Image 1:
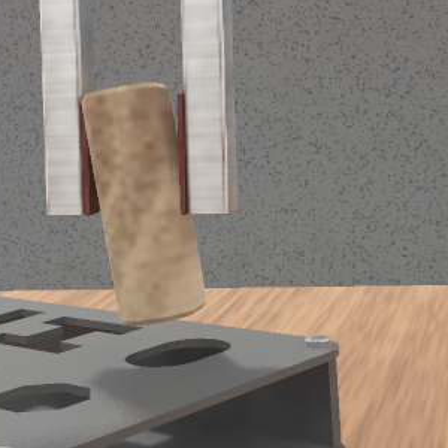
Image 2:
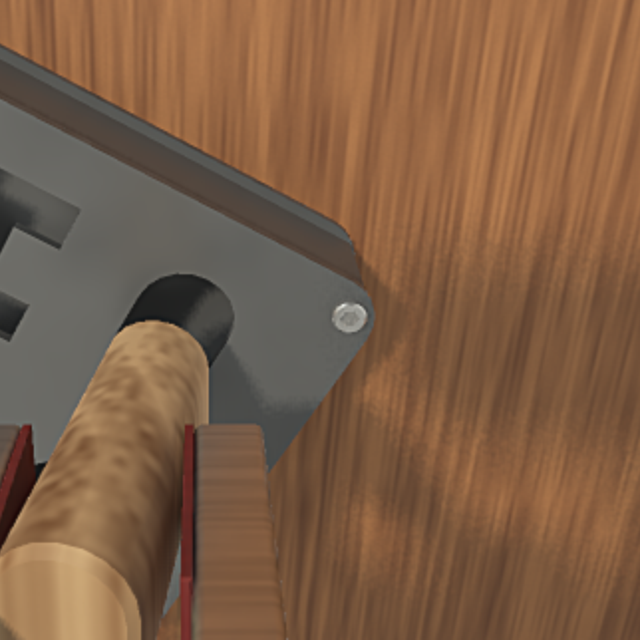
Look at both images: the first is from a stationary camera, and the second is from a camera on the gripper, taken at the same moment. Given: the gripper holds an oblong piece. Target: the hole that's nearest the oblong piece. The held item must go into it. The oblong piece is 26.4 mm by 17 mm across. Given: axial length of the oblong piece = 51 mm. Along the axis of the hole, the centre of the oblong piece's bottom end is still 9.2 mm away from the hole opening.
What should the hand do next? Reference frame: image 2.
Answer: Swing the oblong piece's rear end 8° right and 3° farther from the camera, pivoting on its leading end. Twist it 29° clockwise, as seen from its rear end. Move the oblong piece 1.0 mm right and 4.0 mm closer to the camera. Then slide it straight in.

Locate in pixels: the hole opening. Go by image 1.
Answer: (178, 352)

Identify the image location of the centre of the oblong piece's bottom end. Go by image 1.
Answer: (165, 315)

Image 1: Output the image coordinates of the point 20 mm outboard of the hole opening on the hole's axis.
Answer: (171, 263)

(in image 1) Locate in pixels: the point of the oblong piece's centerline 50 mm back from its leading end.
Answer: (125, 92)

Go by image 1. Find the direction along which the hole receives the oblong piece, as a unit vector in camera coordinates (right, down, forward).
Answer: [0.08, 0.99, 0.08]

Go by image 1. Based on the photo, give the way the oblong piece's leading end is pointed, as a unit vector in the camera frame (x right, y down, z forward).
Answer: [0.18, 0.98, -0.03]

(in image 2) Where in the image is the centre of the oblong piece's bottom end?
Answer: (158, 390)

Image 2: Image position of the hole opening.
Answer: (170, 339)

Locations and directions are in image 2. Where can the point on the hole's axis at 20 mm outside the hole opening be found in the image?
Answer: (162, 413)

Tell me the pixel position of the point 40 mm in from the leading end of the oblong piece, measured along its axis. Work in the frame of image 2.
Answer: (88, 576)

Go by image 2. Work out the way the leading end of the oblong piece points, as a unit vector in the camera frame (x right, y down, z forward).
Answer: [0.15, -0.27, 0.95]

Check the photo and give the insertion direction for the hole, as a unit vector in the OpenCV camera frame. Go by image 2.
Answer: [0.03, -0.35, 0.94]

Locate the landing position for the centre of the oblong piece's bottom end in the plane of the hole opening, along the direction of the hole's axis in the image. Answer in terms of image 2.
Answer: (162, 358)

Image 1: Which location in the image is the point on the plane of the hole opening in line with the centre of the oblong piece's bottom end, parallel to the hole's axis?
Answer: (168, 356)

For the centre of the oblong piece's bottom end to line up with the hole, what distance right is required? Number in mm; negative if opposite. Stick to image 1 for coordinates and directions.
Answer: 2.3

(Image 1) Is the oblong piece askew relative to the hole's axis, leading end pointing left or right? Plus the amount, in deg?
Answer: Right, 6°

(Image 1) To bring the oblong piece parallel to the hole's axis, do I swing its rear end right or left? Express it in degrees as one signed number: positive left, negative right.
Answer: -6
